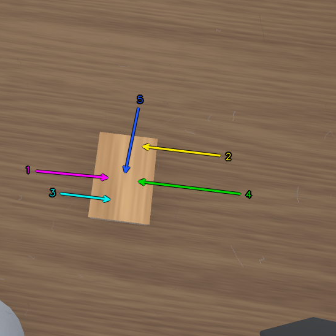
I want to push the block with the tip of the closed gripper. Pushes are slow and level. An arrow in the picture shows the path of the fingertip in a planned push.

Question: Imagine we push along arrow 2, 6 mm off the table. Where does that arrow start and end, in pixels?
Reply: From (219, 155) to (143, 146)

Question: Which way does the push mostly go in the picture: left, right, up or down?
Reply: left

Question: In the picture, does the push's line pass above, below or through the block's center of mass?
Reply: Above it

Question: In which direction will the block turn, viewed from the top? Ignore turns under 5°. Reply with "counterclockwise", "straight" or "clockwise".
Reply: counterclockwise
